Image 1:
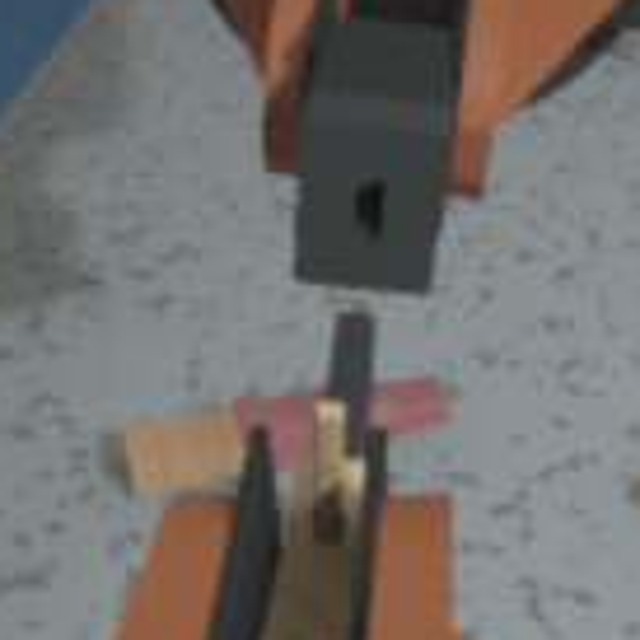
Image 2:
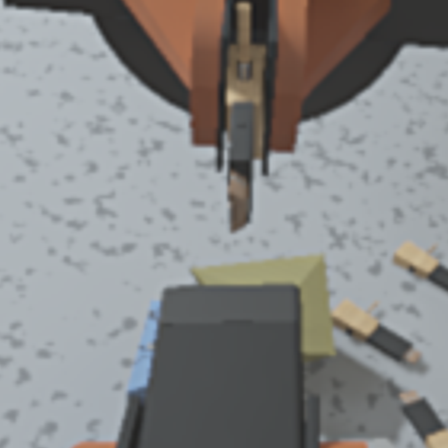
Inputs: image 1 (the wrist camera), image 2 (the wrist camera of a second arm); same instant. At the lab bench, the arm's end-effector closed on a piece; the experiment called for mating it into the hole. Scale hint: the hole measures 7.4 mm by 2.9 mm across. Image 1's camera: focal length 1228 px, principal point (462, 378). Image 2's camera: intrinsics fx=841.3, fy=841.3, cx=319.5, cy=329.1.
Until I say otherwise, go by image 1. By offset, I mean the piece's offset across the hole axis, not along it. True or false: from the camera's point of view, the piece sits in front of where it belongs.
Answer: True
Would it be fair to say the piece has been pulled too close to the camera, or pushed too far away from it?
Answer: pulled
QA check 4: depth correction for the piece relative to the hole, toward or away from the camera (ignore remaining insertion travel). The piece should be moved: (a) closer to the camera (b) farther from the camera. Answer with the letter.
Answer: b
